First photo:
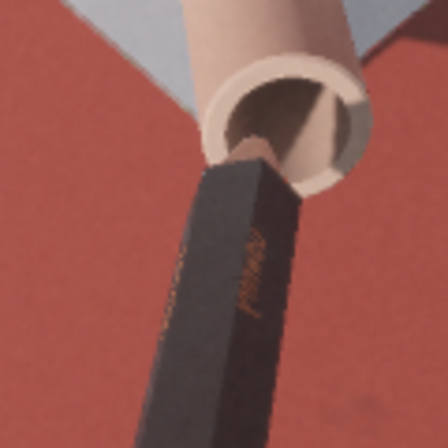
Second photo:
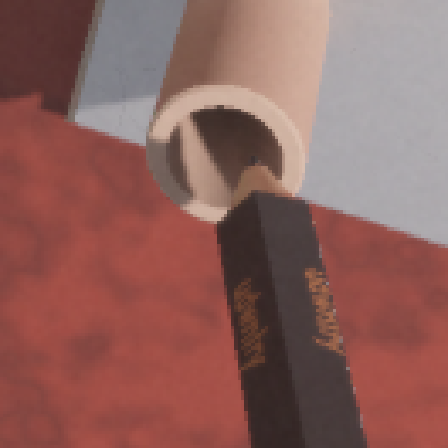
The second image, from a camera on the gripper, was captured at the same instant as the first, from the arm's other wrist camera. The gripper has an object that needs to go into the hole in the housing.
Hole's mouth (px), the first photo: [287, 131]
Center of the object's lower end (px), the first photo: [257, 134]
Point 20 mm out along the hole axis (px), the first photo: [314, 261]
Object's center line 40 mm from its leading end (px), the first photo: [211, 382]
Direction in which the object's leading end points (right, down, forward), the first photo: [0.19, -0.58, 0.79]
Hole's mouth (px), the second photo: [225, 158]
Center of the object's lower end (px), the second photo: [252, 161]
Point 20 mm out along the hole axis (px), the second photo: [197, 274]
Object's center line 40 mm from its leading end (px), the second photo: [304, 415]
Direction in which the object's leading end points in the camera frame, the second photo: [-0.21, -0.65, 0.73]
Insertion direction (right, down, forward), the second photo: [0.00, -0.66, 0.75]
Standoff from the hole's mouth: 1.4 mm
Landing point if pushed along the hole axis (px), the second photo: [254, 153]
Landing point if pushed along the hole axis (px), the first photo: [256, 126]
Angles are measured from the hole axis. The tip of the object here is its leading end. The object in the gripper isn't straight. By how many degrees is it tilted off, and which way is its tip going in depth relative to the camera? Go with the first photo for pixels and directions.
7°, tip away from the camera
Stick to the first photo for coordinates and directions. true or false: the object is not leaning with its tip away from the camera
false
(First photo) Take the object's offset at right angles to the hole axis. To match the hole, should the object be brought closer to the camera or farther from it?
Farther
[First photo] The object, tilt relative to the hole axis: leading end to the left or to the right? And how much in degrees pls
Right, 9°
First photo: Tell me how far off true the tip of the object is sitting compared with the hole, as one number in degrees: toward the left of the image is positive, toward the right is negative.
-9°
